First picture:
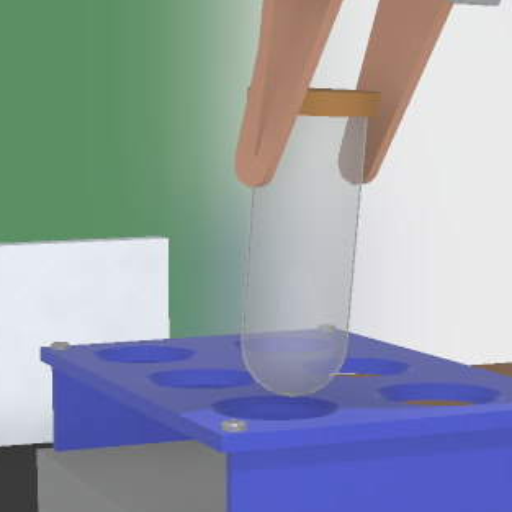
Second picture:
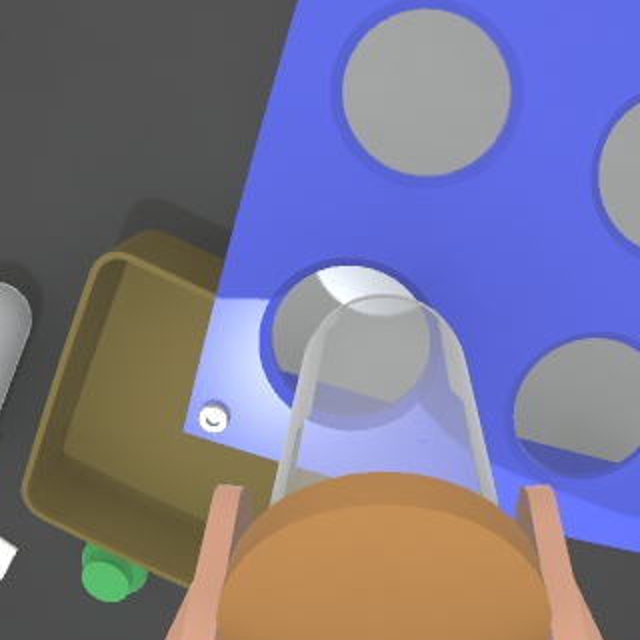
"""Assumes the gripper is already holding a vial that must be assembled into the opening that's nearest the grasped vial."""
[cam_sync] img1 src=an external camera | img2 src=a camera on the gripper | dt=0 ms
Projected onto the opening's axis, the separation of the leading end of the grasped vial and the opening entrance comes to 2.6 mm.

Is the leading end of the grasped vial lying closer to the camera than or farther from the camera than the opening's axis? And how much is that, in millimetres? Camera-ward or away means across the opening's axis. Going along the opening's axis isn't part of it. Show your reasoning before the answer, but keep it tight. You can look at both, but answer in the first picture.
The first picture: tip at [289, 394], opening at [274, 407]
The second picture: tip at [384, 345], opening at [349, 347]
Let g be the gap along the axis, d the offset away from the first picture's camera, and s the offset to the right in the first picture
s ≈ 4.0 mm
In the first picture it looks 3.6 mm out along the axis: 0.98 g + 0.19 d = 3.6
In the second picture it looks -1.6 mm out along the axis: 0.33 g - 0.81 d + 0.48 s = -1.6
Solving: g = 2.6 mm, d = 5.4 mm
So: farther, 5.4 mm
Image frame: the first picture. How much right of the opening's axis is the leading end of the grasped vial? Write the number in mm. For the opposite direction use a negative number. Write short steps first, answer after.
Tip at [289, 394], opening at [274, 407]
Gap along the axis ≈ 2.6 mm
Pushed straight in, it lands at [289, 403]
Its miss has a component of 15.2 px right
Scale that way ≈ 3.76 px/mm
Offset = 15.2 / 3.76 = 4.0 mm
So: 4.0
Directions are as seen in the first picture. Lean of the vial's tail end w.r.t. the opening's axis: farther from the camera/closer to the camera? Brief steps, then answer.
If it were straight, the vial would be seen about 80° from end-on
It's seen about 78° from end-on
Its tail end leans 80 - 78 = 2° closer to the camera, so its tip points farther from the camera
So: closer
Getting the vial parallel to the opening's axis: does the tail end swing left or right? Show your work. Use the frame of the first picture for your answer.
Tip at [289, 394]
50 mm back along its center line: [304, 205]
If it were straight, that would be at [293, 205]
The difference has a component of 11.7 px right
At about 3.88 px/mm, that's 11.7 / 3.88 = 3.0 mm
Its tail end leans asin(3.0 / 50) = 3° that way, so its tip points left
So: left
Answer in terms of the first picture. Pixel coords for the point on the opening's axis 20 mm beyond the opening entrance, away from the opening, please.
[275, 332]
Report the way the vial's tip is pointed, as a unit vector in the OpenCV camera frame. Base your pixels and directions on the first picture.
[-0.04, 0.96, 0.29]
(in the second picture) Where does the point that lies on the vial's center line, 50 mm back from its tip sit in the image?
[384, 489]
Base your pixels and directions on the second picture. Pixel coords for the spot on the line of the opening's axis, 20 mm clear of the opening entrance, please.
[341, 385]
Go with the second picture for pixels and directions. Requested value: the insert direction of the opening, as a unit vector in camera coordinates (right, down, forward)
[0.03, -0.19, 0.98]
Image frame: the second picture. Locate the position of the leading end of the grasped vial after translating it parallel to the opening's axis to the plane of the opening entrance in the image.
[384, 340]
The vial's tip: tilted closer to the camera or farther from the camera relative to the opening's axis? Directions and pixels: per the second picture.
closer
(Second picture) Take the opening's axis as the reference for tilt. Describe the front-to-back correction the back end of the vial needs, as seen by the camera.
Leaning toward the camera
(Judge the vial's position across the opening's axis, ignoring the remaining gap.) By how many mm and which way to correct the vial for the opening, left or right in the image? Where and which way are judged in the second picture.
6.4 mm left
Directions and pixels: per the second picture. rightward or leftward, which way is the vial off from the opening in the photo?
rightward
